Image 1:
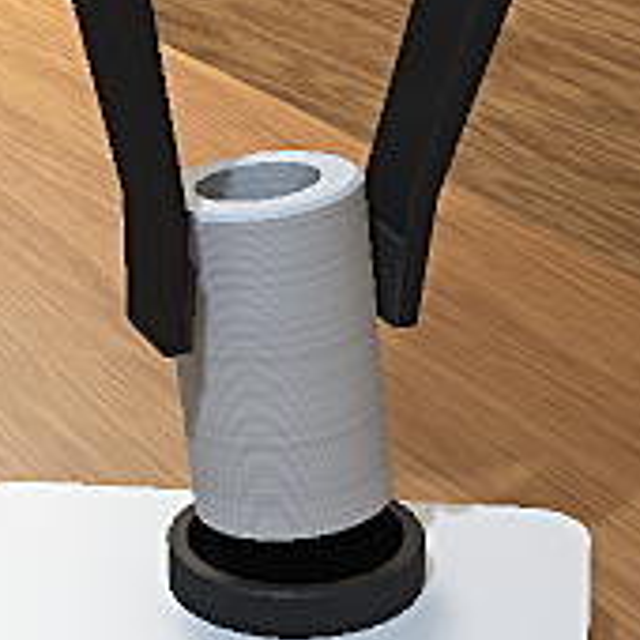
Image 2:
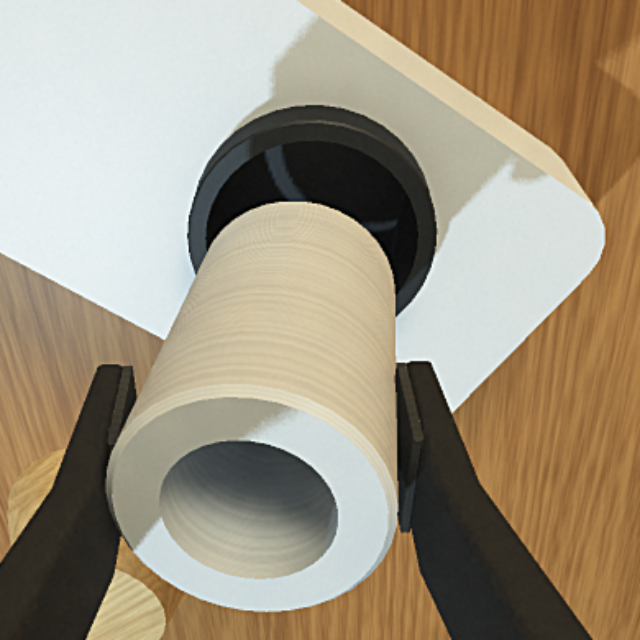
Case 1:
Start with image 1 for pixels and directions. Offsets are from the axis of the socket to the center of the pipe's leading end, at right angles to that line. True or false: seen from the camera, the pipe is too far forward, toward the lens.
True
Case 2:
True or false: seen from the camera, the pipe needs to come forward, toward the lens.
False
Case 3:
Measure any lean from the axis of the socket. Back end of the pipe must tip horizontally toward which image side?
Right
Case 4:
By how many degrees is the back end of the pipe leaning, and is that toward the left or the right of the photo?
5.3°, toward the left.
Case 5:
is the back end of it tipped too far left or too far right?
left
